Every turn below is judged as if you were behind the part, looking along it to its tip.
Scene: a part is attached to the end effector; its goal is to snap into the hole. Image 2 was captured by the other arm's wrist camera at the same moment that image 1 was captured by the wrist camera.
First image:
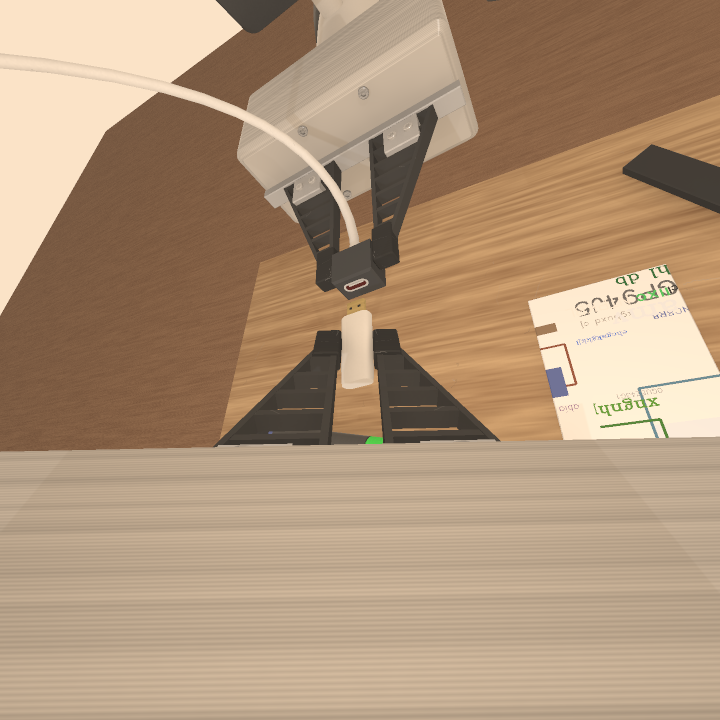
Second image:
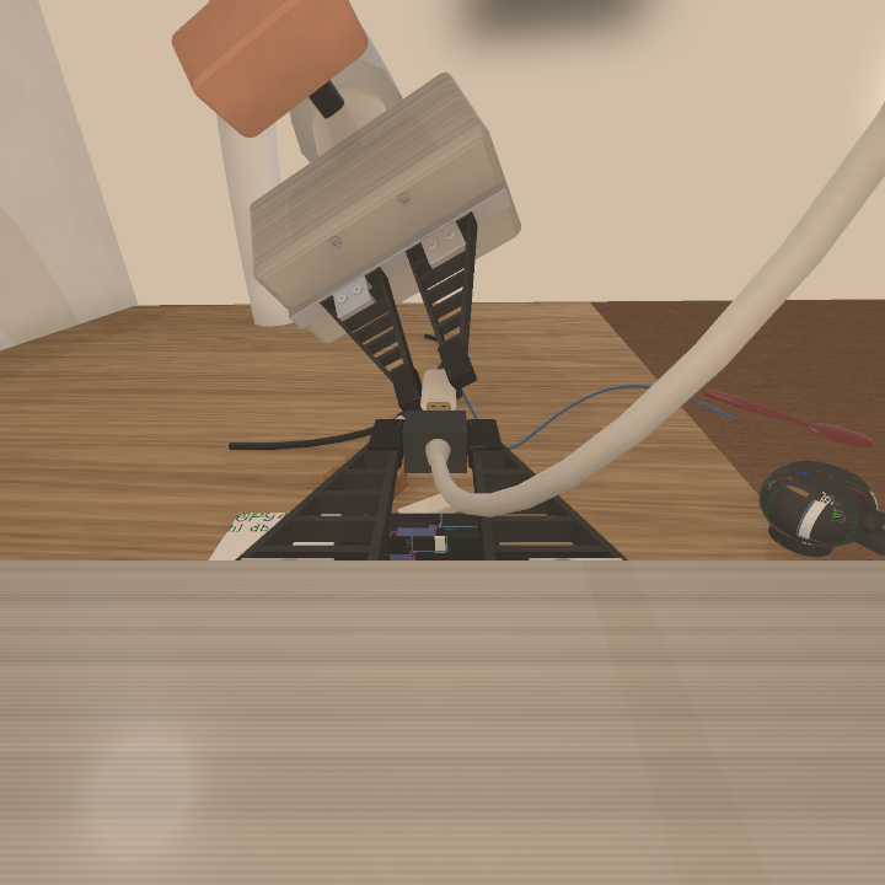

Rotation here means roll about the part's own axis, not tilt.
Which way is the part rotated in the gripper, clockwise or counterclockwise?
Counterclockwise

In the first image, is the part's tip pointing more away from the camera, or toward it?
Away
